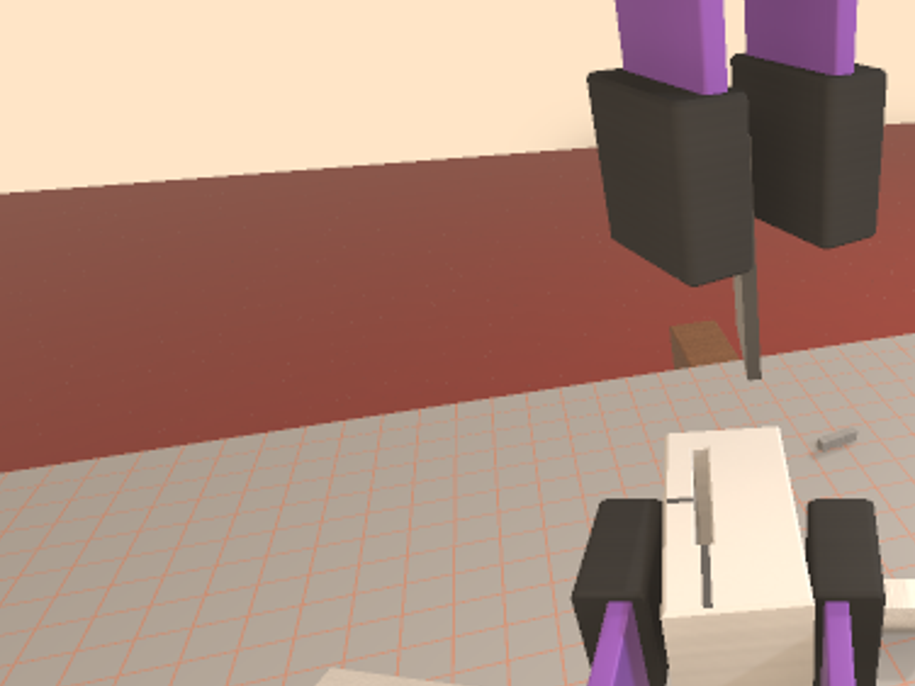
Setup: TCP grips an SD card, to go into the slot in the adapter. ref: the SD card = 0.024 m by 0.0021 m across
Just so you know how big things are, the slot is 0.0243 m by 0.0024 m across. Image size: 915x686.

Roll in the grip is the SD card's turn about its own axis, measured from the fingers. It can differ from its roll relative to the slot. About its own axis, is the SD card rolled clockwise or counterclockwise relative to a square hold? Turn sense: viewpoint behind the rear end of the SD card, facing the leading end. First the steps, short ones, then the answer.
Across its leading end, its midline runs from (741, 350) to (754, 350)
Square in the fingers, that would run from (742, 352) to (753, 348)
So it's rolled about 30° clockwise
So: clockwise

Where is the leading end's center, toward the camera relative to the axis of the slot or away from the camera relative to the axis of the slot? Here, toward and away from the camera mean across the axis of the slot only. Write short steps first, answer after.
Leading end at (748, 350), slot at (701, 491)
Gap along the axis ≈ 12.6 mm
Pushed straight in, it lands at (751, 419)
Its miss has a component of 69.2 px away from the camera
Scale that way ≈ 3.4 px/mm
Offset = 69.2 / 3.4 = 20.4 mm
So: away

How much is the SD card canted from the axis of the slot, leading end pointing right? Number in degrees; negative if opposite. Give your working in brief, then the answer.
Leading end at (748, 350)
10 mm back along its center line: (744, 287)
If it were straight, that would be at (745, 289)
The difference has a component of 0.4 px left
At about 6.57 px/mm, that's 0.4 / 6.57 = 0.1 mm
Its rear end leans asin(0.1 / 10) = 1° that way, so its leading end points right
So: 1

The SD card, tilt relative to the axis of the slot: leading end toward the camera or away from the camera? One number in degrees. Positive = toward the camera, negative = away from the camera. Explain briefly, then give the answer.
Leading end at (748, 350)
10 mm back along its center line: (744, 287)
If it were straight, that would be at (745, 289)
The difference has a component of 1.9 px away from the camera
At about 2.51 px/mm, that's 1.9 / 2.51 = 0.8 mm
Its rear end leans asin(0.8 / 10) = 5° that way, so its leading end points toward the camera
So: 5
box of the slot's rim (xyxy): [692, 447, 712, 544]
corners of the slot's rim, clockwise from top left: (692, 448), (707, 447), (712, 542), (695, 544)
